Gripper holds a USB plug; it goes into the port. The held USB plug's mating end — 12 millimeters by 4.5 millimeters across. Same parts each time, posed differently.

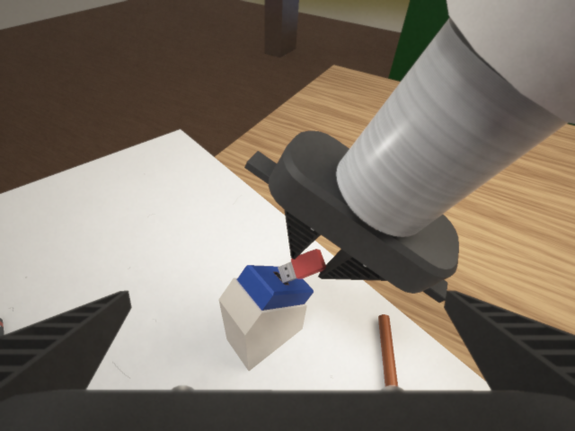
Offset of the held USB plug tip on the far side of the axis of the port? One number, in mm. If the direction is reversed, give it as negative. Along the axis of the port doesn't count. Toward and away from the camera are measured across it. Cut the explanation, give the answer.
-2.6
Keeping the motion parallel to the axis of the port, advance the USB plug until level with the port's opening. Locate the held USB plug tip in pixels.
(279, 278)
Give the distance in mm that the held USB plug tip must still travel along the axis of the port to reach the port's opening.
3.1 mm

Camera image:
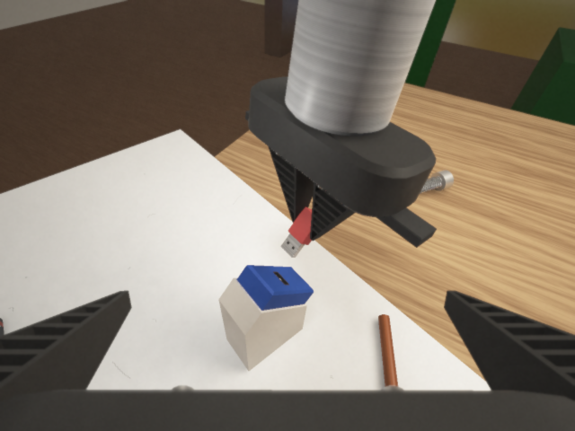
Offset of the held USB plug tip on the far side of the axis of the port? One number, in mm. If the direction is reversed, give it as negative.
-11.2
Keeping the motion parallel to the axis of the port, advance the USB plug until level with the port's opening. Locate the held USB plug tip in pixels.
(269, 277)
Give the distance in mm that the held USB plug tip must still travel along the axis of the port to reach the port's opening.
22.1 mm

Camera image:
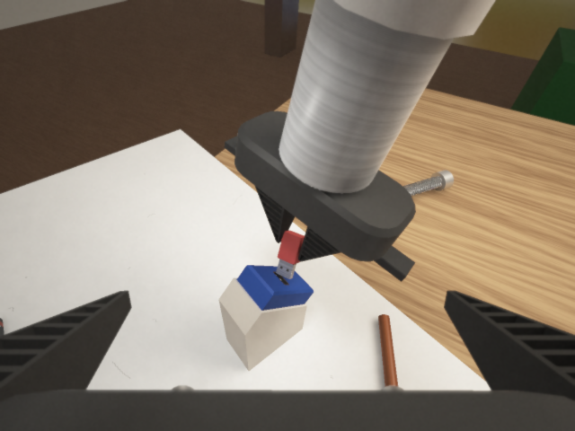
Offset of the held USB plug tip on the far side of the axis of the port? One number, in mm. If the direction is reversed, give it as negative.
1.3
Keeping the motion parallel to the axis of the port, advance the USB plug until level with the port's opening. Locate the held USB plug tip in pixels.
(282, 278)
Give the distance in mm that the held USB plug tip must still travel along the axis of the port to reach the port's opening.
2.4 mm

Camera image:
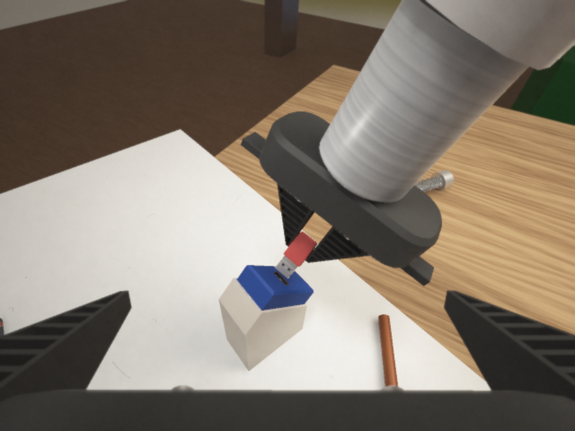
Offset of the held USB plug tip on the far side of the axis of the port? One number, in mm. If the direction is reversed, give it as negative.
-1.9
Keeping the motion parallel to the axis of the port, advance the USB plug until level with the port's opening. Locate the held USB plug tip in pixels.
(278, 277)
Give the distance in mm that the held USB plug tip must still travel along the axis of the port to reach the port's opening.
4.5 mm

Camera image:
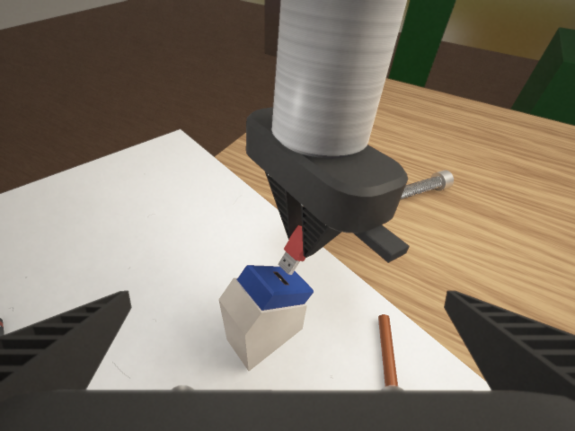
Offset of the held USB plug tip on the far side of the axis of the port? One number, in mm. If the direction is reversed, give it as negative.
-3.3
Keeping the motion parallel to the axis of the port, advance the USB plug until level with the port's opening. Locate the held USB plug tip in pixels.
(278, 278)
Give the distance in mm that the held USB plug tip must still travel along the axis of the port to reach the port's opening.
8.1 mm

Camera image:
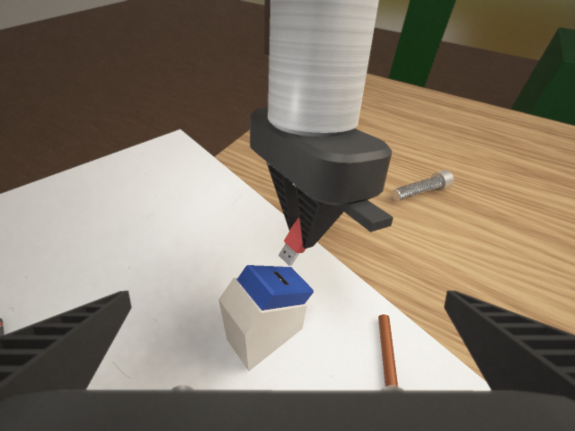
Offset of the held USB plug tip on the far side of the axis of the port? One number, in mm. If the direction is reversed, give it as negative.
3.7
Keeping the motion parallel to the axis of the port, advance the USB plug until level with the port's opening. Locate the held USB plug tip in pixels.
(276, 272)
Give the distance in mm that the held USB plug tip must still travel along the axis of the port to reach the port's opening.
11.2 mm

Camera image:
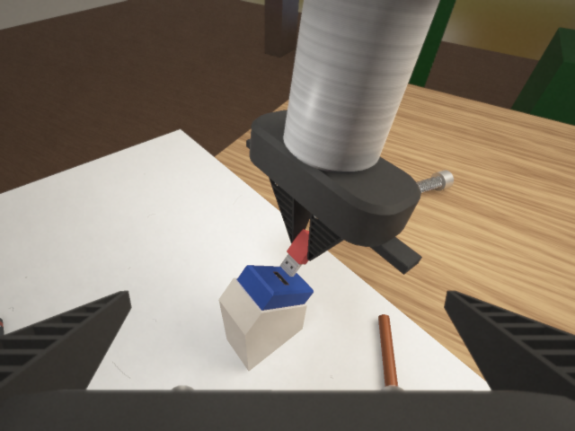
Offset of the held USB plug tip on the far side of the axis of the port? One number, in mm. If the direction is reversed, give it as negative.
0.0
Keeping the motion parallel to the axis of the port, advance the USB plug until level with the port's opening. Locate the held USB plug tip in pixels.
(281, 278)
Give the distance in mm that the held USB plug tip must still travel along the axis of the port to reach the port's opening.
6.7 mm

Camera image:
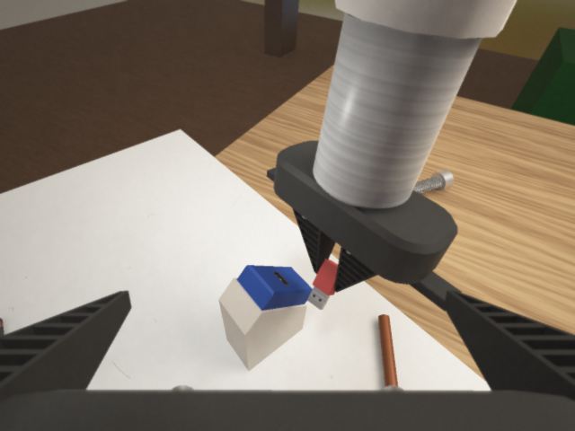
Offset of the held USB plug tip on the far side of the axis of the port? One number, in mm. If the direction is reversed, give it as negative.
-2.8
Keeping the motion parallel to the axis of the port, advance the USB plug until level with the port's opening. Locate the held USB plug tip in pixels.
(313, 306)
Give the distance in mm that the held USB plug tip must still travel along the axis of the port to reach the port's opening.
1.3 mm
